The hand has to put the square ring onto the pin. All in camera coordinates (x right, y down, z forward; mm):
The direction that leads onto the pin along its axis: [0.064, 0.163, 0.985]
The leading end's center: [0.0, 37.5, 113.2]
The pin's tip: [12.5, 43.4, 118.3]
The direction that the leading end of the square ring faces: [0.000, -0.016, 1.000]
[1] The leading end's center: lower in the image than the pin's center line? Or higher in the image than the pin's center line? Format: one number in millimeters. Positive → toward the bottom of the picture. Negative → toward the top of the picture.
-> -5
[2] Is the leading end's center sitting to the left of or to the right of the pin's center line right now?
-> Left
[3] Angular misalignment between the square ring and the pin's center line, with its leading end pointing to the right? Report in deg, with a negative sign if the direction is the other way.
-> -3.6
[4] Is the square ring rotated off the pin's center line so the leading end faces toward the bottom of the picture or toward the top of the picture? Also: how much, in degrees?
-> Up, 10.3°
